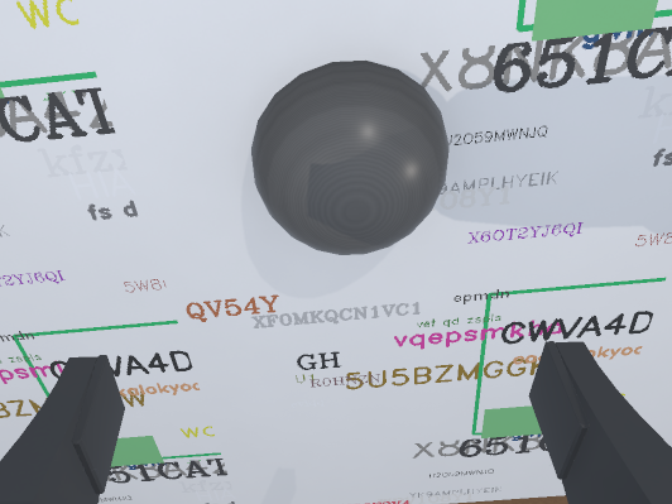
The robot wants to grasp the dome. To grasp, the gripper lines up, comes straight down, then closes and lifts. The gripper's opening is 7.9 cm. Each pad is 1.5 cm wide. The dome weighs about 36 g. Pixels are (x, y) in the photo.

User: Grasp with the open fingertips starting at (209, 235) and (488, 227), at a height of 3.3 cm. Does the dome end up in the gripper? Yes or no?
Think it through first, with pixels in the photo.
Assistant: Way in: clear.
Between the pads: nothing. They close 0.2 cm short of it.
Answer: No
